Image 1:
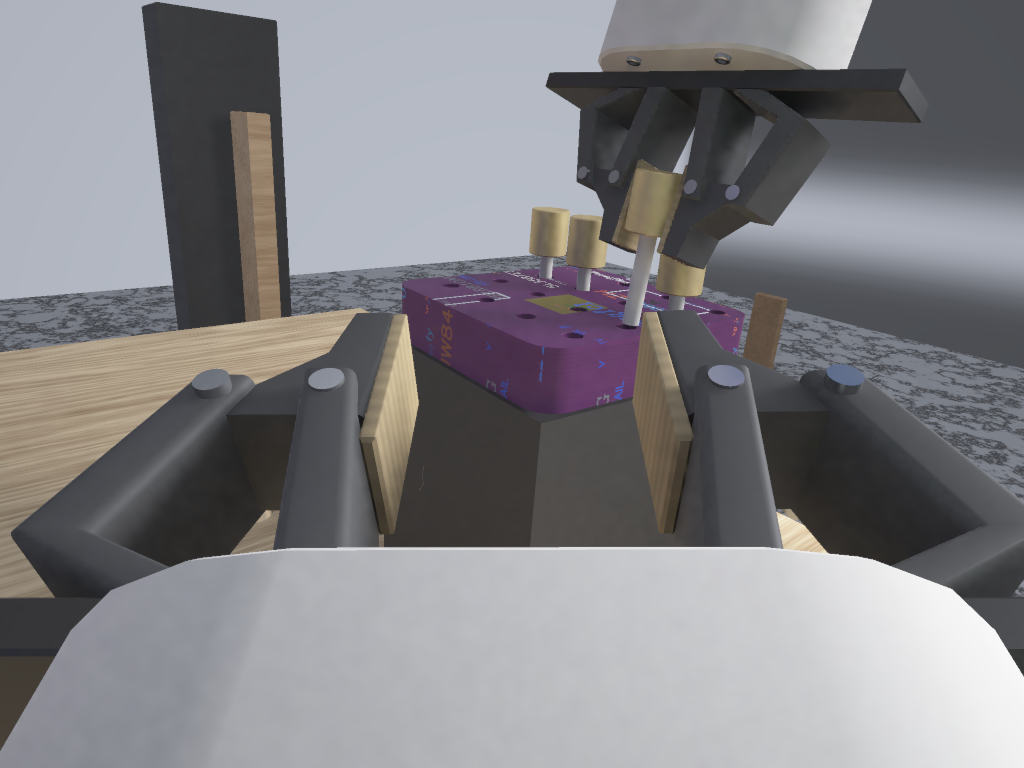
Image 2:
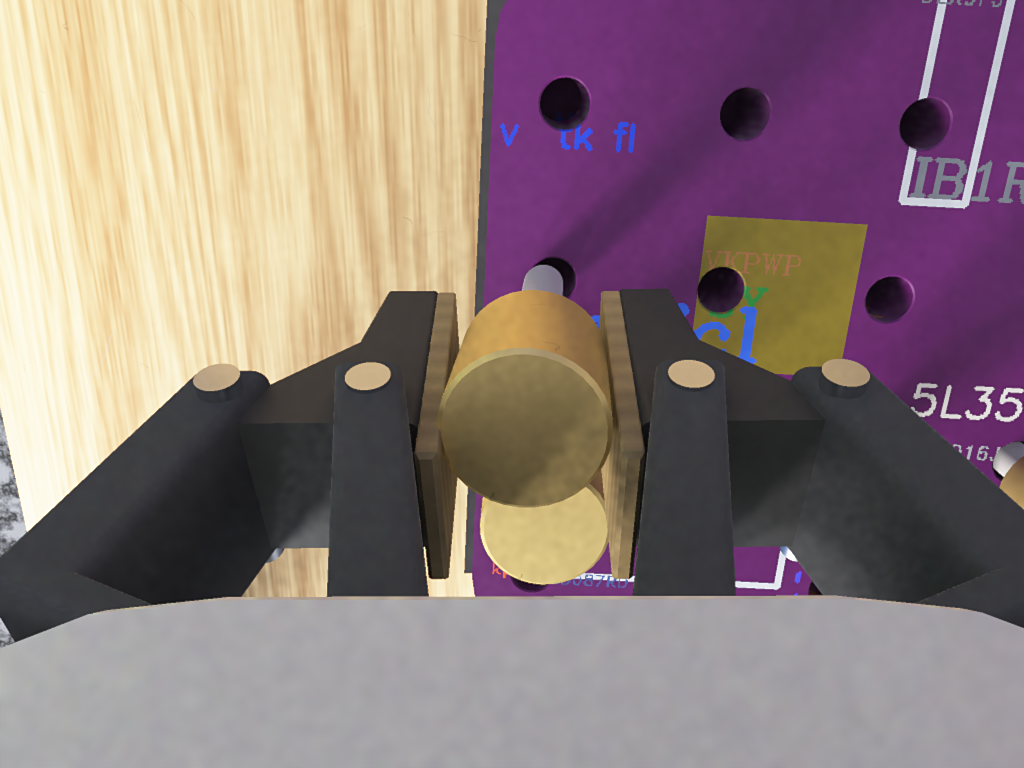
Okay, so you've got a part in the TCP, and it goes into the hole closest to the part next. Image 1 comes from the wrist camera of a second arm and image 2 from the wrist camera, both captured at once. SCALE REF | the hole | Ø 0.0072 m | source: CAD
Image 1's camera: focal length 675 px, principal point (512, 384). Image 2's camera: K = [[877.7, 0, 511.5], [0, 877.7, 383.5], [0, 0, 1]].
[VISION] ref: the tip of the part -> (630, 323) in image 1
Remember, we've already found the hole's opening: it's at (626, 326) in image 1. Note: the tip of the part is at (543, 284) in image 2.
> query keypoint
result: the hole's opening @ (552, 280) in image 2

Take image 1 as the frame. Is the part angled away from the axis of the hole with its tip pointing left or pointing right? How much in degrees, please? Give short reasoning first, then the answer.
Tip at (630, 323)
50 mm back along its center line: (660, 180)
If it were straight, that would be at (650, 178)
The difference has a component of 10.3 px right
At about 3.05 px/mm, that's 10.3 / 3.05 = 3.4 mm
Its rear end leans asin(3.4 / 50) = 4° that way, so its tip points left
=> 4° left
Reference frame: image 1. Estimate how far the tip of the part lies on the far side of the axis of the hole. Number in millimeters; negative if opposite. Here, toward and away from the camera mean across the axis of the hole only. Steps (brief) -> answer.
Image 1: tip at (630, 323), hole at (626, 326)
Image 2: tip at (543, 284), hole at (552, 280)
Let g be the gap along the axis, d the offset away from image 1's camera, and s the offset to the right in image 1
s ≈ 1.2 mm
In image 1 it looks 1.3 mm out along the axis: 0.97 g + 0.26 d = 1.3
In image 2 it looks 0.3 mm out along the axis: 0.23 g + 0.83 d + 0.51 s = 0.3
Solving: g = 1.6 mm, d = -0.8 mm
=> -0.8
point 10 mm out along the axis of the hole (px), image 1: (630, 299)
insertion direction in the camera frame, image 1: [-0.07, 0.93, 0.36]
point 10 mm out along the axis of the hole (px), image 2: (554, 296)
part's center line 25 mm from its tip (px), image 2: (536, 338)
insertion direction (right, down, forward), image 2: [0.02, -0.34, 0.94]
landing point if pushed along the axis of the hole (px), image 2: (543, 281)
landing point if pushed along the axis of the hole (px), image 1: (629, 327)
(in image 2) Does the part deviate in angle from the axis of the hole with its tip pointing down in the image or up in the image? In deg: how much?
2° up
